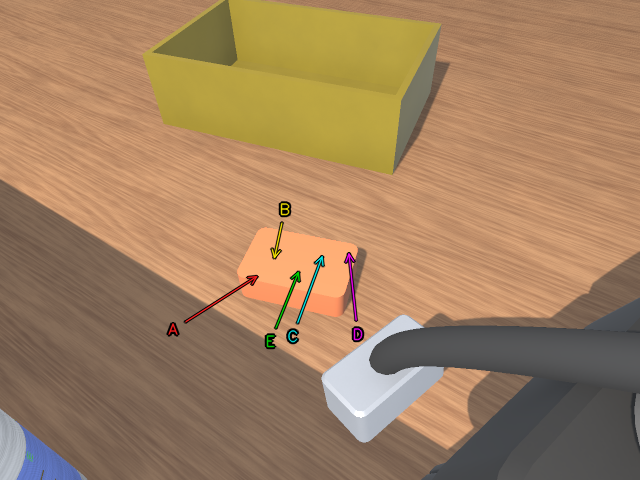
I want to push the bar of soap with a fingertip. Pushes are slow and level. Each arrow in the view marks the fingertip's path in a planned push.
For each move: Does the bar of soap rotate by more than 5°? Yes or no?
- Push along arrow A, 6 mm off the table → Yes
